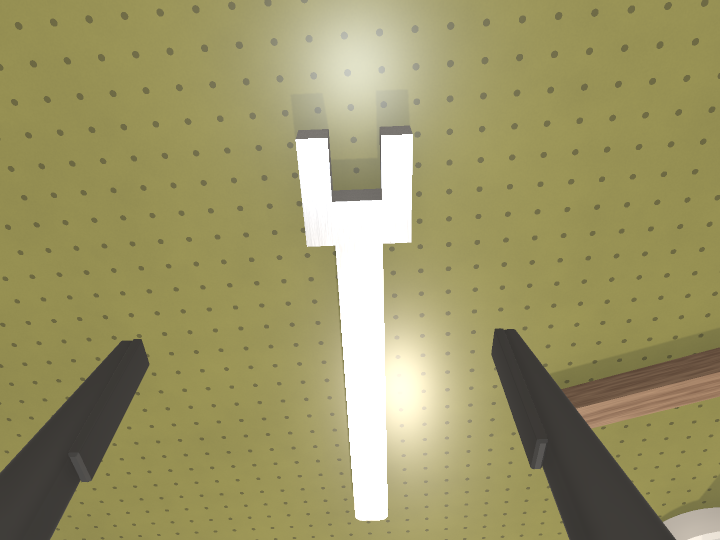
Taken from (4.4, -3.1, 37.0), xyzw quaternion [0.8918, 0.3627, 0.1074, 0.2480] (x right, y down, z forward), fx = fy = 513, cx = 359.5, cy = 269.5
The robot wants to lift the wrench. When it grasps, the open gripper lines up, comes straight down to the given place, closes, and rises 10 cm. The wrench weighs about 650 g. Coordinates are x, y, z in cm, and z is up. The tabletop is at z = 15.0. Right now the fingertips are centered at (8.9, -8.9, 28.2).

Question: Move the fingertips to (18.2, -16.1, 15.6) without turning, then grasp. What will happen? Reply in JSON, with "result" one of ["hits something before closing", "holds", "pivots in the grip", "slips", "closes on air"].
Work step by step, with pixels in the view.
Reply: Open fingertips: (301, 363) and (439, 359)
Their height above the table: 0.6 cm
Way in: clear.
The fingers overlap it by 0.7 cm from their tips.
Width at the pads: 2.1 cm
Once gripped, the pads press on it head-on.
Weight: about 650 g
Center of mass: (364, 350), 0.9 cm horizontally from the middle of where it's gripped
The pads can hold that.
Answer: {"result": "holds"}

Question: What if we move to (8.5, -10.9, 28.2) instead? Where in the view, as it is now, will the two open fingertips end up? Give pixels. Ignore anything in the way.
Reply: (84, 389) and (413, 379)

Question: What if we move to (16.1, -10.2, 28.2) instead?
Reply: (342, 512) and (614, 504)

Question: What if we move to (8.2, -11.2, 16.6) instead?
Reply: (196, 193) and (375, 187)

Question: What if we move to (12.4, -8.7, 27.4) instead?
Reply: (279, 399) and (574, 390)

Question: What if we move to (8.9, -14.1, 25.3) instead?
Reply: (85, 382) and (333, 375)

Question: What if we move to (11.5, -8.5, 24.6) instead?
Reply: (272, 311) and (528, 303)

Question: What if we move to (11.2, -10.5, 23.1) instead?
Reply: (233, 313) and (460, 306)
